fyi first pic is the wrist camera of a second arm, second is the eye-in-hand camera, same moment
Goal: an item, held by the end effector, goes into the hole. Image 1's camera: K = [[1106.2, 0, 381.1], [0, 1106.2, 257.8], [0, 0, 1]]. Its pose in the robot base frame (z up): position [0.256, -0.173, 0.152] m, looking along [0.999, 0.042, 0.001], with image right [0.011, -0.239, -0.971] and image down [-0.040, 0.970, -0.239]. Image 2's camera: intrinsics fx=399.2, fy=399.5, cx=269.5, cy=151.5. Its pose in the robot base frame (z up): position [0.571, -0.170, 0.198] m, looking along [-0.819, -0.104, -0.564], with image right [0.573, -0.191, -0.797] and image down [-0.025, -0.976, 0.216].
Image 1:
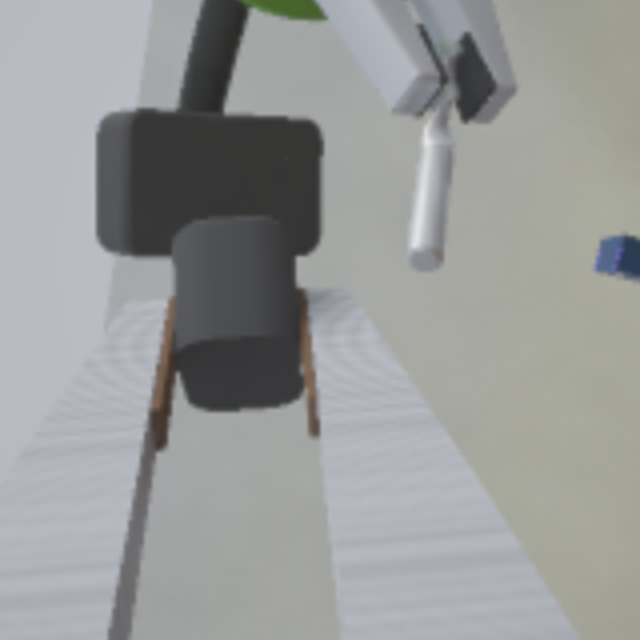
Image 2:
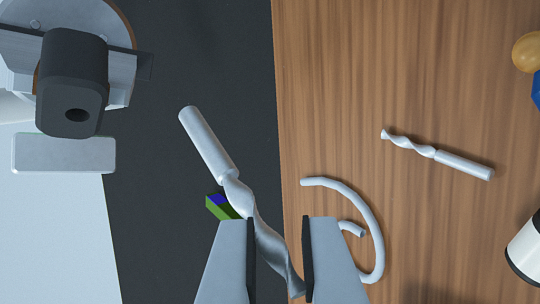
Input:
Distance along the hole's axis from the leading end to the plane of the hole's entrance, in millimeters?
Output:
3.7 mm
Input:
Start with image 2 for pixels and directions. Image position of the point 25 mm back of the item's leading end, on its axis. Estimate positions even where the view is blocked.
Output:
(221, 166)
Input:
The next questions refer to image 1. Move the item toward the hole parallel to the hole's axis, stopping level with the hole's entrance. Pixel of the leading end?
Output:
(426, 280)
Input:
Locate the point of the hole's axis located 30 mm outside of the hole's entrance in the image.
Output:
(240, 107)
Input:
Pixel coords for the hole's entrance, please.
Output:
(248, 257)
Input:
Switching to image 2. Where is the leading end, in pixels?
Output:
(187, 112)
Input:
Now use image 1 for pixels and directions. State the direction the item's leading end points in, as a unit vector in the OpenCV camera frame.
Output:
[-0.11, 0.71, -0.70]
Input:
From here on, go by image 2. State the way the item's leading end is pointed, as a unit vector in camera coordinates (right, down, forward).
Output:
[-0.50, -0.66, 0.56]
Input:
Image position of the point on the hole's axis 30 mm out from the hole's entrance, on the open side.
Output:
(72, 204)
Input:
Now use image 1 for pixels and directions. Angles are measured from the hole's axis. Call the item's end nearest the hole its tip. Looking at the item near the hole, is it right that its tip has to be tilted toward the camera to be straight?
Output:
No
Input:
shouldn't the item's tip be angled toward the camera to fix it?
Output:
no
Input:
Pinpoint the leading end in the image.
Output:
(424, 261)
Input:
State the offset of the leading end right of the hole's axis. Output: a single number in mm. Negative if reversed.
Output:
+29.8
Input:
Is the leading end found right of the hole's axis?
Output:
Yes
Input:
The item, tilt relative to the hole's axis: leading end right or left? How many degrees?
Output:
11.9° left
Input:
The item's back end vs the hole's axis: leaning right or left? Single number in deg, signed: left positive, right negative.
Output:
-11.9
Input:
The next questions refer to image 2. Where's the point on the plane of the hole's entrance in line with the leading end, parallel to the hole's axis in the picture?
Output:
(186, 103)
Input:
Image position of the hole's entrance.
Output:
(77, 115)
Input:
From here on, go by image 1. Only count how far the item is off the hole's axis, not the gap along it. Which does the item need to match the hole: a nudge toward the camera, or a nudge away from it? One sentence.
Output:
It needs a nudge toward the camera.
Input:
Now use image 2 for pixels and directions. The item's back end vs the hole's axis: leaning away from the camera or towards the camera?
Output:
Towards
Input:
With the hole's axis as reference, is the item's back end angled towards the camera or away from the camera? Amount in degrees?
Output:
13.5° towards
